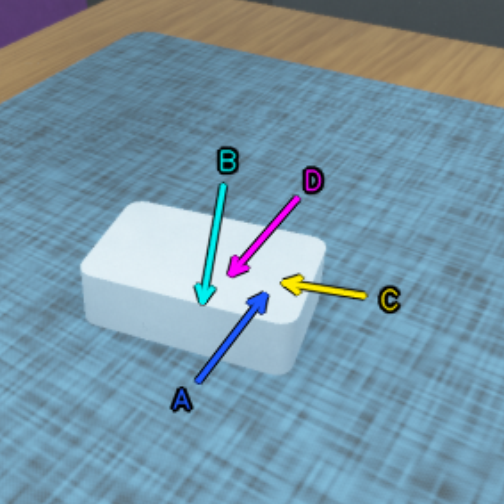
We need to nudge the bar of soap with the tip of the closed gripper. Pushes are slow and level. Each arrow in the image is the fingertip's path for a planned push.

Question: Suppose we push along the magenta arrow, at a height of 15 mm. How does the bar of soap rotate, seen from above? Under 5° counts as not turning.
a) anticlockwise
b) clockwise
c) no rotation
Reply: b
